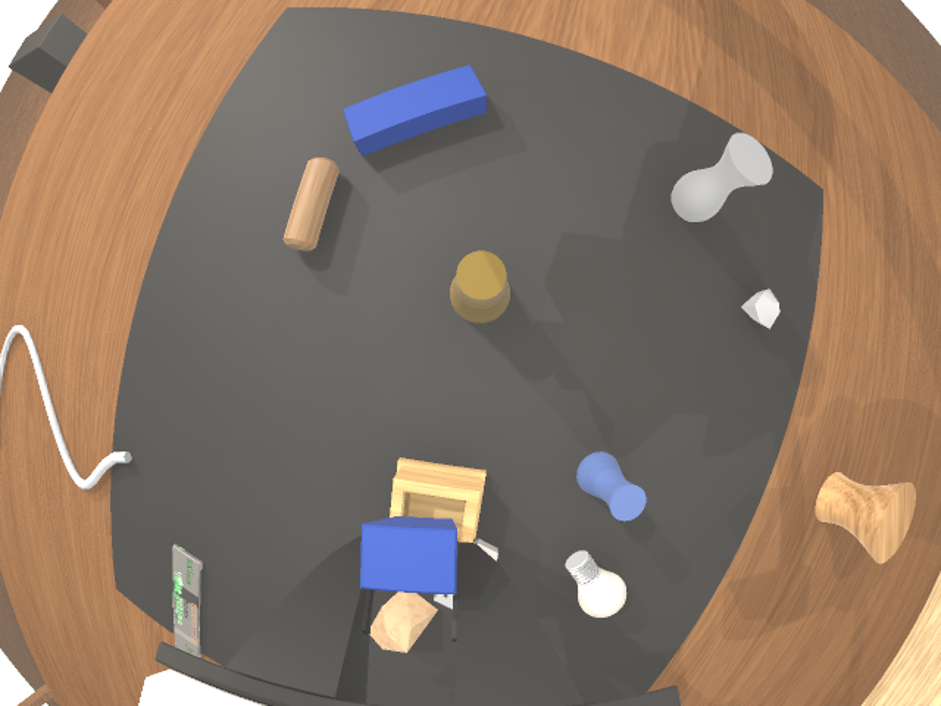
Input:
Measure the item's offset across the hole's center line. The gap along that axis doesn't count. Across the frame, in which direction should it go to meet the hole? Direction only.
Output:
right

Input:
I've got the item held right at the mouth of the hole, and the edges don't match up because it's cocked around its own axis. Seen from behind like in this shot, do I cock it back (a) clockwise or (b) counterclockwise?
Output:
a

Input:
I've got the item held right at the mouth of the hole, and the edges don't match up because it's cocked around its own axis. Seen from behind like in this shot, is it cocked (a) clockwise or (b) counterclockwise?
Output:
b

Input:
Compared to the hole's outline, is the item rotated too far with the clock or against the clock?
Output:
against

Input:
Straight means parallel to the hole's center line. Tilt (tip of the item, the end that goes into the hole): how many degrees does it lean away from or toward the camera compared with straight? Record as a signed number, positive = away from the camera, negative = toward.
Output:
22°

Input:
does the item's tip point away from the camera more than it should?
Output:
yes

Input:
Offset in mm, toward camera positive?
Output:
-5.2 mm

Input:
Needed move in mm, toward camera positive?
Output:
5.2 mm

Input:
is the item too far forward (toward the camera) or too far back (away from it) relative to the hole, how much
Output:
too far back, 5.2 mm
